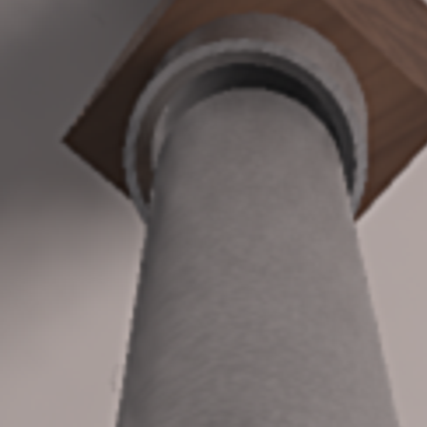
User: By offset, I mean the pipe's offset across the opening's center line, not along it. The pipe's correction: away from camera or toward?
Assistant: Toward the camera.
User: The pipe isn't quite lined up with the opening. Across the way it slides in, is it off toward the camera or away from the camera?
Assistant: away
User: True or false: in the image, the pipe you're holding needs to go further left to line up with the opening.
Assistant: True
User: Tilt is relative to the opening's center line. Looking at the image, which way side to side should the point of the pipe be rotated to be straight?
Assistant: Right
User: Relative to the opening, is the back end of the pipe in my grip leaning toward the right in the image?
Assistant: Yes
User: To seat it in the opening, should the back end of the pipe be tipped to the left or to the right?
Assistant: left
